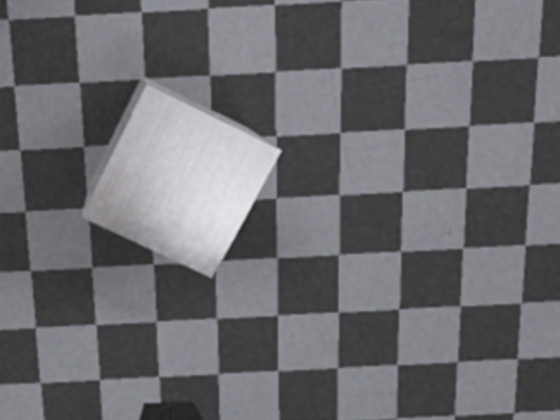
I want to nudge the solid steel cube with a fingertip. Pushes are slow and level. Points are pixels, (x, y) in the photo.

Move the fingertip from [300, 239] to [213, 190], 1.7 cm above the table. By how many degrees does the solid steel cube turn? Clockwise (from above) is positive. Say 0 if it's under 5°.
0
